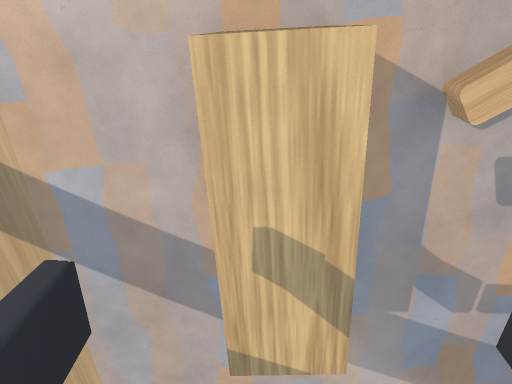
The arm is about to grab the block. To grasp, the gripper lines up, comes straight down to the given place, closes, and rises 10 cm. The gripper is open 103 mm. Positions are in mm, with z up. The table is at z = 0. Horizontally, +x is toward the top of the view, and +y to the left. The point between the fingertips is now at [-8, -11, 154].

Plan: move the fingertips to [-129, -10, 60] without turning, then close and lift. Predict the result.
The fingers miss it, and close on air.

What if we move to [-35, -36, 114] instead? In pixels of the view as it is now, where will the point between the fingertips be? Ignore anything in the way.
[348, 283]

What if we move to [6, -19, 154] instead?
[333, 256]
